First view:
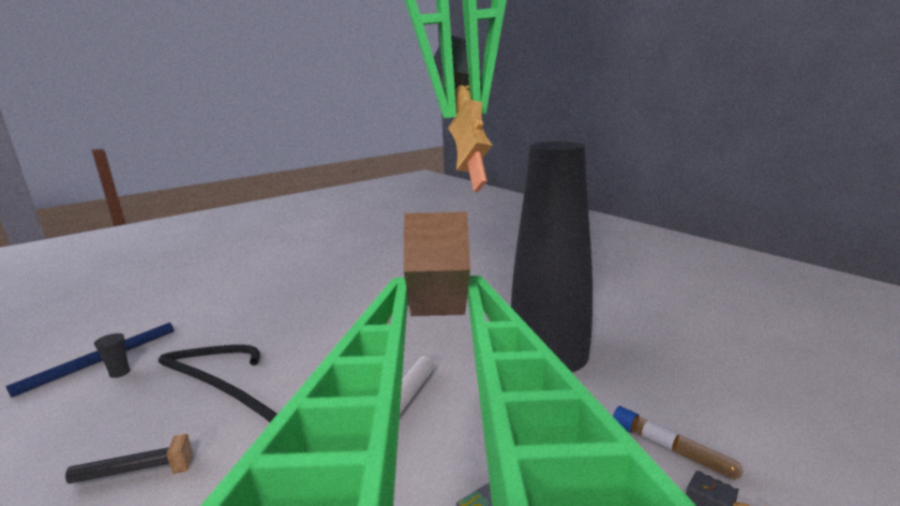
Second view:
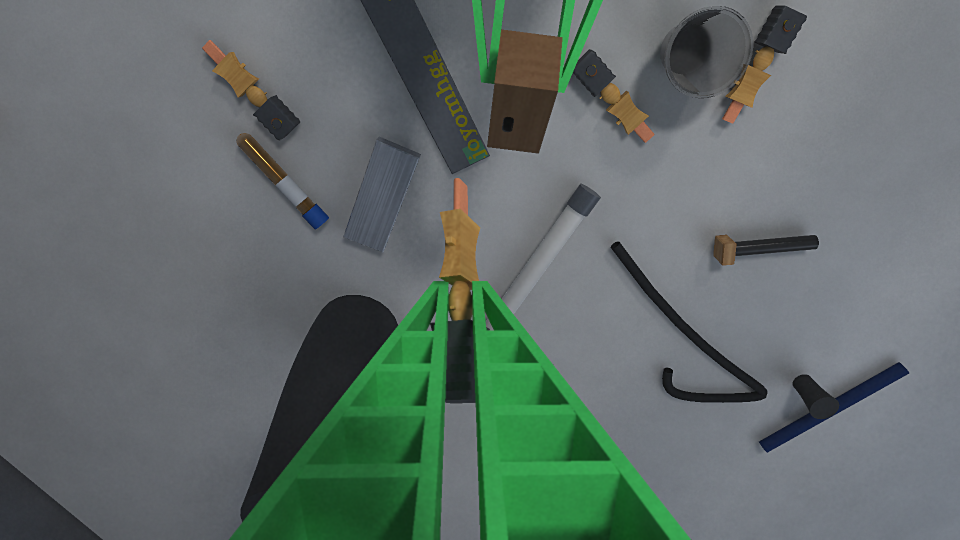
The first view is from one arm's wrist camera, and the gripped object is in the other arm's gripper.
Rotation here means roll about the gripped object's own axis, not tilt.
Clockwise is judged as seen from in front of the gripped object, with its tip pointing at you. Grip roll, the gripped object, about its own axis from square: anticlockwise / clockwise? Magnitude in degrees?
Clockwise, 23°
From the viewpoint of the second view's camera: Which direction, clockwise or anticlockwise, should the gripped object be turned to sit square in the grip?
Clockwise
